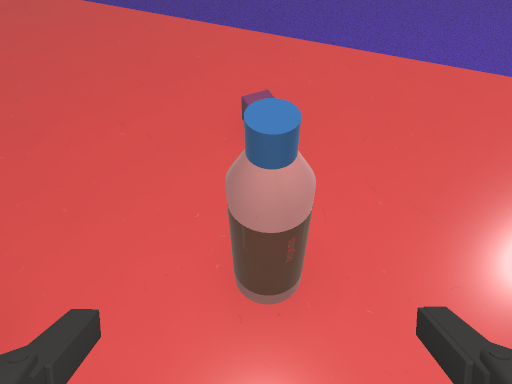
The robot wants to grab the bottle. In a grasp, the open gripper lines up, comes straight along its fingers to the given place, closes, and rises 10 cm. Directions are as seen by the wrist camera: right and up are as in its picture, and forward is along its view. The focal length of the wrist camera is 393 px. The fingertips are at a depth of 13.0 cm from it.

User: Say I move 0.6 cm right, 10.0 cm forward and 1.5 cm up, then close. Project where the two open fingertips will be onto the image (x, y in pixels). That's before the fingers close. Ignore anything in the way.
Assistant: (178, 240) and (356, 239)

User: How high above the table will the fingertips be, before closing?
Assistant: 8.4 cm

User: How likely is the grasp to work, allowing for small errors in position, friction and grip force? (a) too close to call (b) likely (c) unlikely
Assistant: c
